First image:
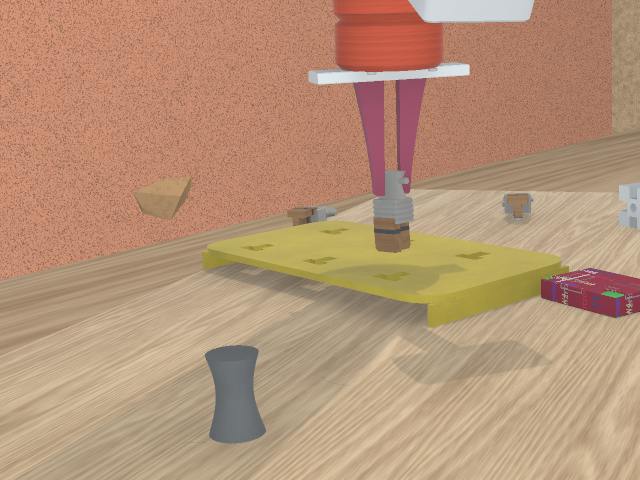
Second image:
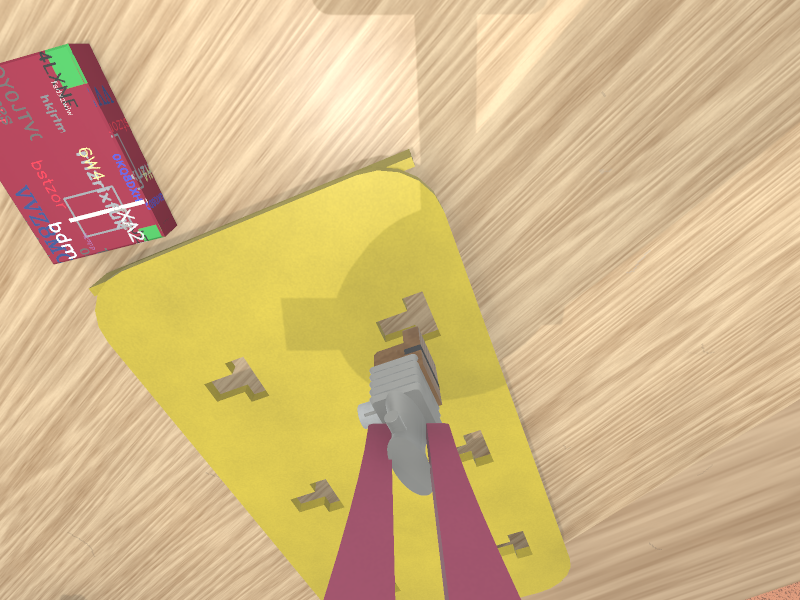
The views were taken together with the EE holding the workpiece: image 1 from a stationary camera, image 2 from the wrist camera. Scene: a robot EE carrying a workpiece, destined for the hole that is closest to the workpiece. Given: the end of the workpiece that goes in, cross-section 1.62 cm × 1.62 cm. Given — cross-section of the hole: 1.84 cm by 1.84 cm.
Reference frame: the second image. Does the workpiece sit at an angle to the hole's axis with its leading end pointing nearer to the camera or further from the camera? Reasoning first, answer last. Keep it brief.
If it were straight, the workpiece would be seen about 34° from end-on
It's seen about 38° from end-on
Its back end leans 38 - 34 = 4° further from the camera, so its leading end points nearer to the camera
=> Nearer
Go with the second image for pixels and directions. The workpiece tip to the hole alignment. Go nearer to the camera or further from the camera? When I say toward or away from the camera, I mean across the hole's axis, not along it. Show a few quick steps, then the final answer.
The second image: leading end at [401, 351], hole at [406, 323]
The first image: leading end at [396, 250], hole at [395, 275]
Let g be the gap along the axis, d the offset away from the second image's camera, and s the offset to the right in the second image
s ≈ -2.1 mm
In the second image it looks 8.5 mm out along the axis: 0.52 g + 0.86 d + 0.01 s = 8.5
In the first image it looks 14.2 mm out along the axis: 0.97 g + 0.21 d - 0.1 s = 14.2
Solving: g = 14.1 mm, d = 1.4 mm
=> Nearer
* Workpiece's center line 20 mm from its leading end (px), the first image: [393, 214]
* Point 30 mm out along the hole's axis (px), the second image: [411, 378]
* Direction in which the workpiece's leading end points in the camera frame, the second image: [-0.05, -0.53, 0.85]
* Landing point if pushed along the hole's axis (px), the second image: [400, 327]
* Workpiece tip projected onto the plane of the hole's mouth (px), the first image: [397, 274]
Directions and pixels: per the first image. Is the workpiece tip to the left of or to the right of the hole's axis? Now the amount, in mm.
1.3 mm right
